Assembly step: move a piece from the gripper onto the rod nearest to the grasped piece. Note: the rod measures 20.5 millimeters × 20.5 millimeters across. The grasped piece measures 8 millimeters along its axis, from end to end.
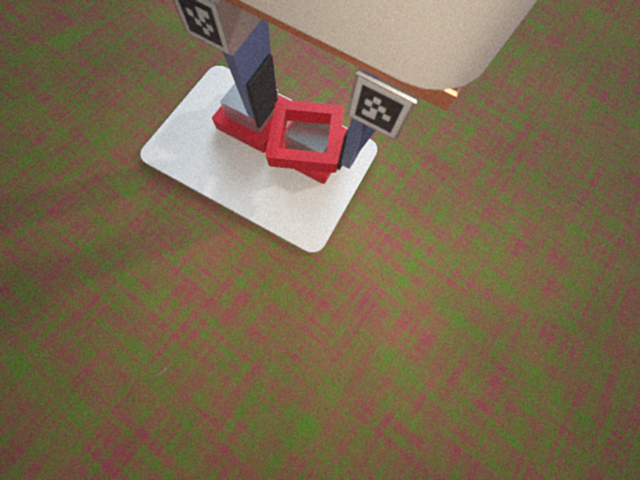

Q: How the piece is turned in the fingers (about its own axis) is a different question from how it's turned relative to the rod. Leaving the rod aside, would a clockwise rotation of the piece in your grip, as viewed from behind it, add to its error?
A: No
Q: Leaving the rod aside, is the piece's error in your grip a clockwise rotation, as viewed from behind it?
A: No
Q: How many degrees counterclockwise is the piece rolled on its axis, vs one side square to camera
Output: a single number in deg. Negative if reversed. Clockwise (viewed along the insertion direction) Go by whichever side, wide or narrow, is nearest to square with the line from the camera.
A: -10
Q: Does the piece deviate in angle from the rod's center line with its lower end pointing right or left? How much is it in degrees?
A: right, 3 deg
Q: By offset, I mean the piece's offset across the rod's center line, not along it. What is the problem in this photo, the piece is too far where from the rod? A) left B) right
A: A
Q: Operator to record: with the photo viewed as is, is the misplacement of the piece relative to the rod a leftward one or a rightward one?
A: Leftward
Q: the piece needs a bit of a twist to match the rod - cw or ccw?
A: cw
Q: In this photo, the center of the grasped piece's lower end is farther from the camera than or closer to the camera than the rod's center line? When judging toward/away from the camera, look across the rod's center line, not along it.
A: closer
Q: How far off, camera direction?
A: 8 mm too close to the camera.
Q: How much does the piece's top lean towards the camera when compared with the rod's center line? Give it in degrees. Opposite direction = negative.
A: -2
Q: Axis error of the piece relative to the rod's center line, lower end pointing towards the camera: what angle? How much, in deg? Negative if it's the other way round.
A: +2
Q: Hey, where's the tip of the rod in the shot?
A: (313, 128)
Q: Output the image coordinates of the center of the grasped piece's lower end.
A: (306, 141)
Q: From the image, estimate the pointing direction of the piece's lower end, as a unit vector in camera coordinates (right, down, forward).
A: [0.00, 0.31, 0.95]
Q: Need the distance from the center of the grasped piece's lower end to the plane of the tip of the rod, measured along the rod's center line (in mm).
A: 1 mm
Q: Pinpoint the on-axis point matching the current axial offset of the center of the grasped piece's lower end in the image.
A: (313, 126)
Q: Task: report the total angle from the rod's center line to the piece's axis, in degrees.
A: 4 deg
